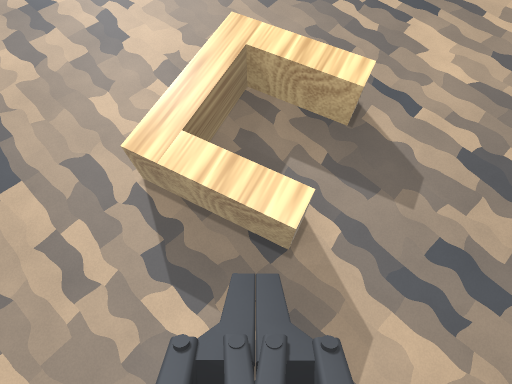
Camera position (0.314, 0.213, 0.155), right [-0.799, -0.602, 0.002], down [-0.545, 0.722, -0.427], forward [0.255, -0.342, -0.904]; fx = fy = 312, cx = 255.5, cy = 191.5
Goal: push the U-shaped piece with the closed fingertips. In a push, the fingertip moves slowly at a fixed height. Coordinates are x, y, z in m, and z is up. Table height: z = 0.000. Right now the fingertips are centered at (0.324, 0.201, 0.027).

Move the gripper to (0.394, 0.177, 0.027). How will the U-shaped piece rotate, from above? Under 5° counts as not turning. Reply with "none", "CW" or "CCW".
CW
